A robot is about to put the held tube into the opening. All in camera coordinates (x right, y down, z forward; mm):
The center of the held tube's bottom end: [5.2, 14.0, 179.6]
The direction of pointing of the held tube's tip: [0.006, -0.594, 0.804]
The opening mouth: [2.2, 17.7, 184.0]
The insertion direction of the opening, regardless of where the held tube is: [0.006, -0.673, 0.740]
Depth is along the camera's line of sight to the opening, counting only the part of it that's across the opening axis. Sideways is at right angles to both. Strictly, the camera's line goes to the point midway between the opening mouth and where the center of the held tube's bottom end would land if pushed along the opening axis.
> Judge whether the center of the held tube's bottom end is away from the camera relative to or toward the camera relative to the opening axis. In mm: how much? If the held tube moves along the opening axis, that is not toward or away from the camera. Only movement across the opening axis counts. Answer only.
6 mm toward
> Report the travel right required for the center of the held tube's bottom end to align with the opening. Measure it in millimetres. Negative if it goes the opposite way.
-3
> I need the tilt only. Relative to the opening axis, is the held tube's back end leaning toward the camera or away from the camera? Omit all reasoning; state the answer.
Toward
